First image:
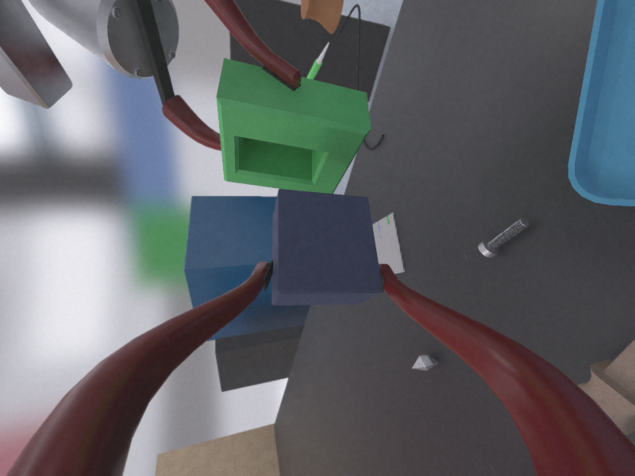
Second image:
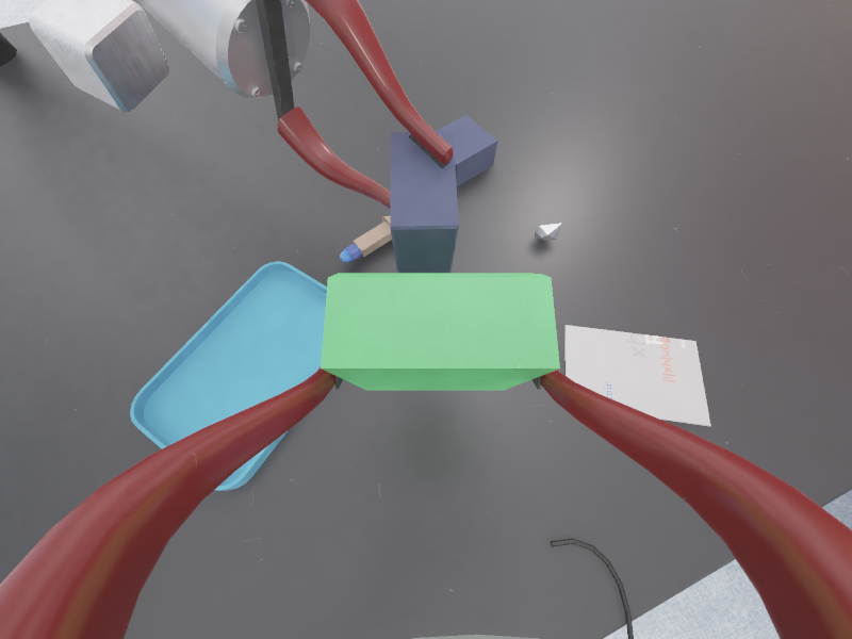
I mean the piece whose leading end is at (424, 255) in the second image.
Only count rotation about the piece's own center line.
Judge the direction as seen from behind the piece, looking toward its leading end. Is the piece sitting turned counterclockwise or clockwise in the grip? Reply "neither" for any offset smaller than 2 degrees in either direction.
clockwise
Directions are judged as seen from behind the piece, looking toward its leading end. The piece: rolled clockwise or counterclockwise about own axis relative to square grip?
clockwise
